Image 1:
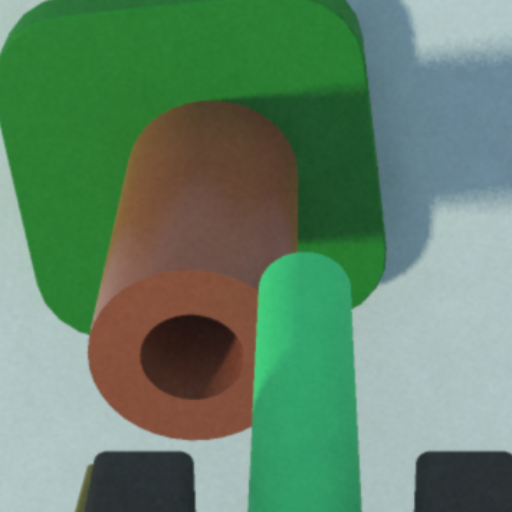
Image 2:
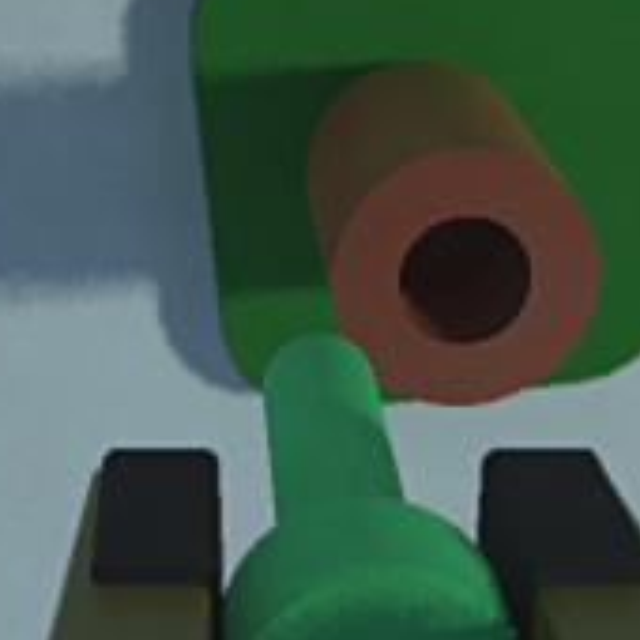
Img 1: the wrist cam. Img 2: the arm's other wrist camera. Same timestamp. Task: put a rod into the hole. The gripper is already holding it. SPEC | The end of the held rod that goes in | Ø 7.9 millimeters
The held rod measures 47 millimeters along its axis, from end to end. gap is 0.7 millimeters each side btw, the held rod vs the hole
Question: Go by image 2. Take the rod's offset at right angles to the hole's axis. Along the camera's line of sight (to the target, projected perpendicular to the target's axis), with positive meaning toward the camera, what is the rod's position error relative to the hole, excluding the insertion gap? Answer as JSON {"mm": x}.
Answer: {"mm": -4}
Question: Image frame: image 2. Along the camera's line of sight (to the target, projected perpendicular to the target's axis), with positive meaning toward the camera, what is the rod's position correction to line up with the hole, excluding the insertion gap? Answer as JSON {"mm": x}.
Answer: {"mm": 4}
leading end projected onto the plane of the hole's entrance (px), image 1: [304, 286]
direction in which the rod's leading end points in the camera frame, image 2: [0.00, -0.44, 0.90]
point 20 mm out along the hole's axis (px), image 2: [507, 378]
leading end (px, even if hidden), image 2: [317, 384]
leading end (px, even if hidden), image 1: [304, 287]
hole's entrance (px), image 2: [464, 281]
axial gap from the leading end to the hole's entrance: 0 mm
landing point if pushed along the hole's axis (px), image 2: [317, 384]
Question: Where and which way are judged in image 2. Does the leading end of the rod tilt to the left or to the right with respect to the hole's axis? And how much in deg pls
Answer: 0.0 degrees
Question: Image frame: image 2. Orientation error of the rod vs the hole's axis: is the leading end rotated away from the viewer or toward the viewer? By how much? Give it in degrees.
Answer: 0.0 degrees
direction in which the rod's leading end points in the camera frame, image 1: [0.00, -0.41, 0.91]
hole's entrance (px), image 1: [192, 357]
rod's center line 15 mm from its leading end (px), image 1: [304, 400]
